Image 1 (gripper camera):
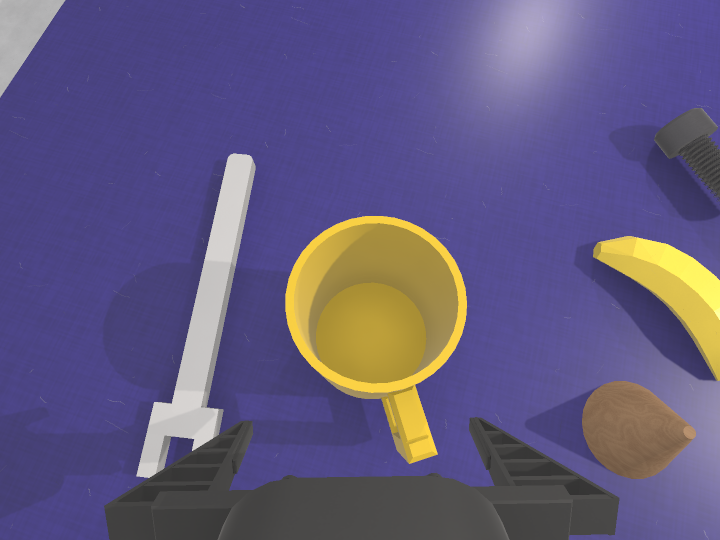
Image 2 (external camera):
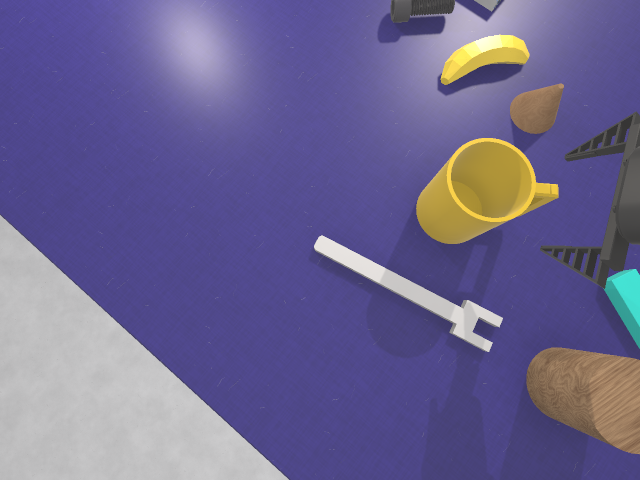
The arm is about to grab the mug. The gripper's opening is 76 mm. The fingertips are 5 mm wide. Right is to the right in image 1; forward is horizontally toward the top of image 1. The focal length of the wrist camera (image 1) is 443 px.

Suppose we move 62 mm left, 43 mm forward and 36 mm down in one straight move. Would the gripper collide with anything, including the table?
Yes.

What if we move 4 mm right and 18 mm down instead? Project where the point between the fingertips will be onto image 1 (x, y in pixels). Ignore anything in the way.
(371, 423)

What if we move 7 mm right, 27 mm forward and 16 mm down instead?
(379, 352)

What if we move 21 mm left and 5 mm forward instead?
(301, 411)

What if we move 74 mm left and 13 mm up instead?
(133, 426)

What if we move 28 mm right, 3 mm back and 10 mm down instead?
(436, 433)

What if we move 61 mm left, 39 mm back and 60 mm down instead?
(226, 511)

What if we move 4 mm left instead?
(348, 425)
